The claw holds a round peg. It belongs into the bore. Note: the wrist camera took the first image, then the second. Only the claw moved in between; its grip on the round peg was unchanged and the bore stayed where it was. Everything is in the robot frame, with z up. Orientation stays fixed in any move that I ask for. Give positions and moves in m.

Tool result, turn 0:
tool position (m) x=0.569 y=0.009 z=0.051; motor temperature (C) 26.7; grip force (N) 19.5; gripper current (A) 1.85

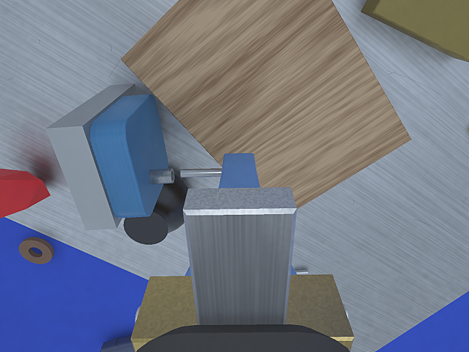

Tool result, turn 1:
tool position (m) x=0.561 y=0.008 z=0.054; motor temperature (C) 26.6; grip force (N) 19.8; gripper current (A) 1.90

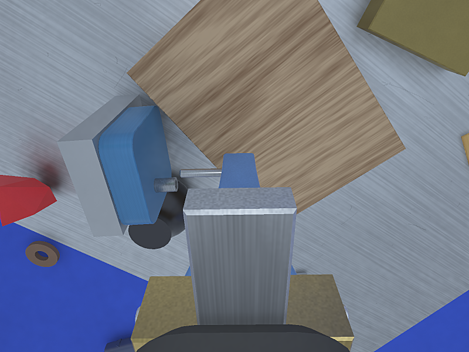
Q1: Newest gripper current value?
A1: 1.90 A
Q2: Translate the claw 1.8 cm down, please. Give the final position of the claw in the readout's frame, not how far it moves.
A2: x=0.561 y=0.008 z=0.036
